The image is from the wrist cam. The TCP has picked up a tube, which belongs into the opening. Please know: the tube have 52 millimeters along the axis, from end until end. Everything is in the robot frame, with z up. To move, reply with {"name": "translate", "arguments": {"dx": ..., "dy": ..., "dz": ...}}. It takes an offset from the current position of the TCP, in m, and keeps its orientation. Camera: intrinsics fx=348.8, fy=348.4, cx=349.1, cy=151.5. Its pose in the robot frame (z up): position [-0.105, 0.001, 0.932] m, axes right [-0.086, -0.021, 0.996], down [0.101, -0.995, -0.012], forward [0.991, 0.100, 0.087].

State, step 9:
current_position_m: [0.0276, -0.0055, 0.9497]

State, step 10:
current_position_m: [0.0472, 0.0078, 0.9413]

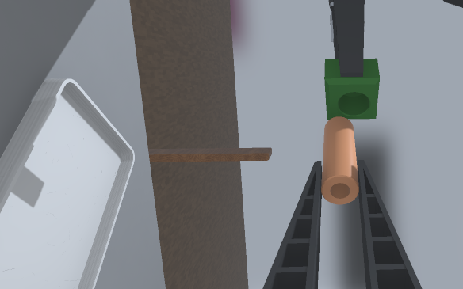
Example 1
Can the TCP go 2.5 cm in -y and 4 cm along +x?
{"name": "translate", "arguments": {"dx": 0.0400, "dy": -0.0250, "dz": 0.0000}}
